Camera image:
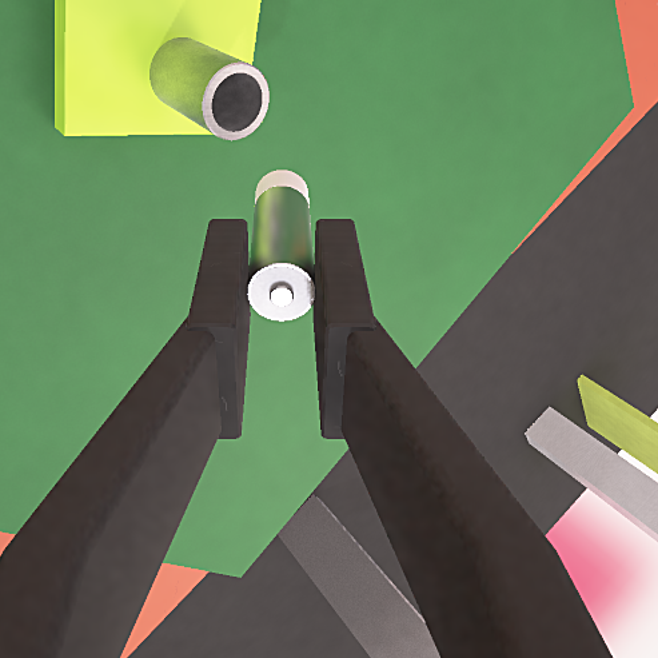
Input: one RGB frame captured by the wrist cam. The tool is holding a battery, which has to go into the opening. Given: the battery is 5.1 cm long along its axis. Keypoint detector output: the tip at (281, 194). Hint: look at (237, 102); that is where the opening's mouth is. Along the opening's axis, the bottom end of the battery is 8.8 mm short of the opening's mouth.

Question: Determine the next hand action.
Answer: Tilt the battery's tail end 18 deg up in the image and 30 deg farther from the camera, pivoting on its tip. Shift the battery 14.4 mm up in the image and 20.9 mm closer to the camera. Then guide it straight in.
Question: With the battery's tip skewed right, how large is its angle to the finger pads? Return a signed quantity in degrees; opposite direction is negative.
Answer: 0
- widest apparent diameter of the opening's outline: 60 px
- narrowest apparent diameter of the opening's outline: 49 px
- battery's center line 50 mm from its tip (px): (281, 293)
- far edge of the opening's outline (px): (257, 115)
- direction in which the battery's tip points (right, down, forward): [0.00, -0.53, 0.85]
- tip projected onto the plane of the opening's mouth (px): (264, 182)
